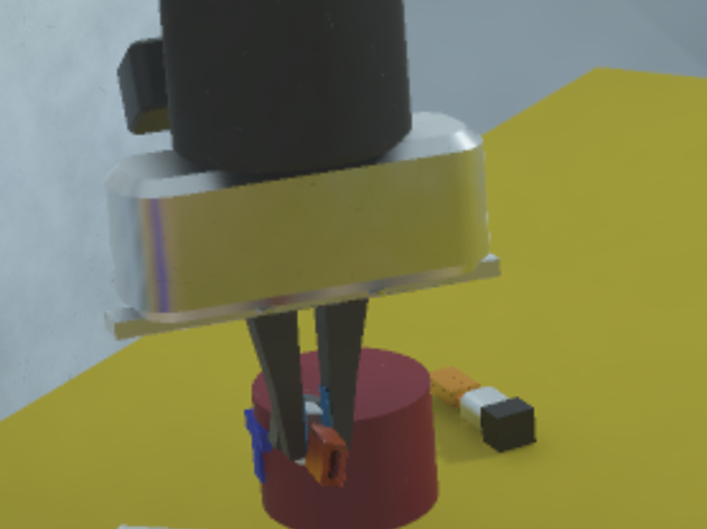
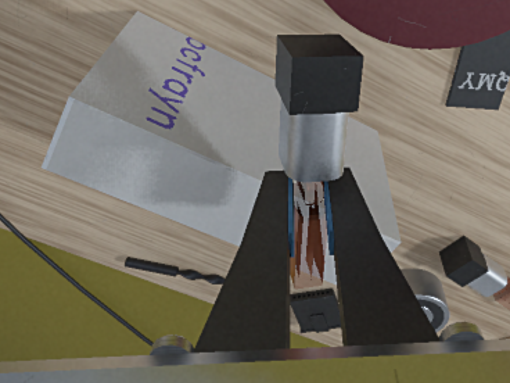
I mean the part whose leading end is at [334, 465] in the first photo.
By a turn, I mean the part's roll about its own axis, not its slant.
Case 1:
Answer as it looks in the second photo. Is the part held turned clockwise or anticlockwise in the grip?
anticlockwise
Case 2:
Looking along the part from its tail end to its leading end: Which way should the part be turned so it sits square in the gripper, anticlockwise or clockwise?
clockwise
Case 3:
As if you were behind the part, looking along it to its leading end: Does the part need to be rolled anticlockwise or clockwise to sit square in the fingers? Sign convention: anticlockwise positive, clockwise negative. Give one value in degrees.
-12
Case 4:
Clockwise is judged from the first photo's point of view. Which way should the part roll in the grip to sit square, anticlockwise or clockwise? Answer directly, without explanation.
anticlockwise
